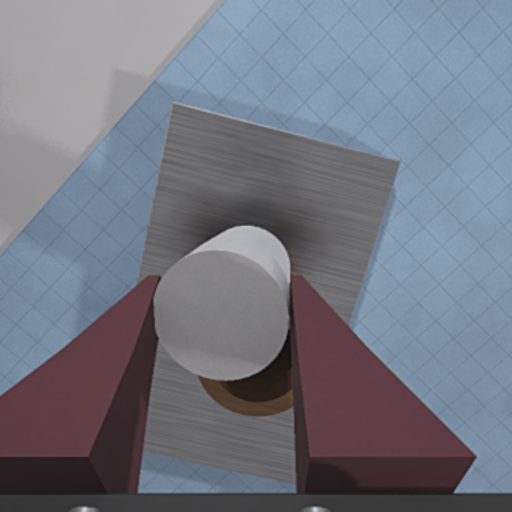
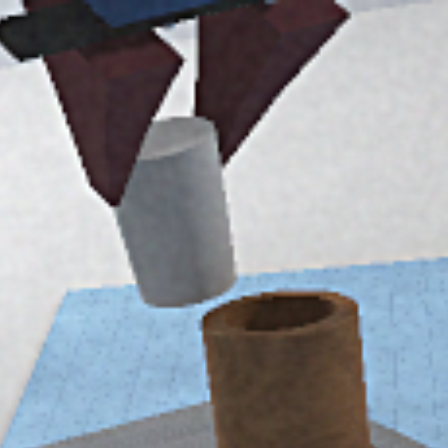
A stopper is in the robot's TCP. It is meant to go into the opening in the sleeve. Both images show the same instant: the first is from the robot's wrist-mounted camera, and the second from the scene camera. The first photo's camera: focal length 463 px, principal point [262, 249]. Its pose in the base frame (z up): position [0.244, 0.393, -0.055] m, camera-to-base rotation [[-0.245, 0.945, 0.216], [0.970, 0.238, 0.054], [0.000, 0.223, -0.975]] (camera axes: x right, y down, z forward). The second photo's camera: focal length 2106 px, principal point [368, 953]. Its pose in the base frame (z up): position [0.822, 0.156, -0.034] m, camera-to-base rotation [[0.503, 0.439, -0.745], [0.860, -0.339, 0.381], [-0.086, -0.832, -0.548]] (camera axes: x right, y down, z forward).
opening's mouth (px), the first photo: [258, 360]
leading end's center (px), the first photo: [247, 268]
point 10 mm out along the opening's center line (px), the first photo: [257, 375]
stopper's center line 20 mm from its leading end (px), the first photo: [235, 288]
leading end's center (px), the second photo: [188, 287]
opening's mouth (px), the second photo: [279, 312]
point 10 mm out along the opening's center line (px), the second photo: [275, 275]
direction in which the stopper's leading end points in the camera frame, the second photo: [0.16, 0.77, 0.62]
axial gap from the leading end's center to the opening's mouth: 3.0 mm
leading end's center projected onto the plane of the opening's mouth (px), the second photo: [190, 298]
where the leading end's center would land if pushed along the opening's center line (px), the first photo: [247, 265]

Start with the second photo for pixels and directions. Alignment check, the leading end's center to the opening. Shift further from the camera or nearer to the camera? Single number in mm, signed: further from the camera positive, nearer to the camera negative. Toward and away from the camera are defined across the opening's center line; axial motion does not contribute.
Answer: -23.5

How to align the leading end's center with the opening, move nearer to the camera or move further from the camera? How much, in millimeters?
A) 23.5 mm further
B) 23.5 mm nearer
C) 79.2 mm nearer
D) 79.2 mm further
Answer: B

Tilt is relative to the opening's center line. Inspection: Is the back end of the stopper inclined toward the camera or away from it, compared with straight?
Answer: The back end is inclined 5° toward the camera.

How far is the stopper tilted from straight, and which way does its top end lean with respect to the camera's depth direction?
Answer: 5 degrees, top end toward the camera

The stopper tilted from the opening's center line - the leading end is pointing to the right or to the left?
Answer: right

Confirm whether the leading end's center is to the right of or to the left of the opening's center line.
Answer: left

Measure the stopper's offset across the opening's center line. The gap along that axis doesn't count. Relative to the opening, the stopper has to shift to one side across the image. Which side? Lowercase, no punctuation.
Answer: right
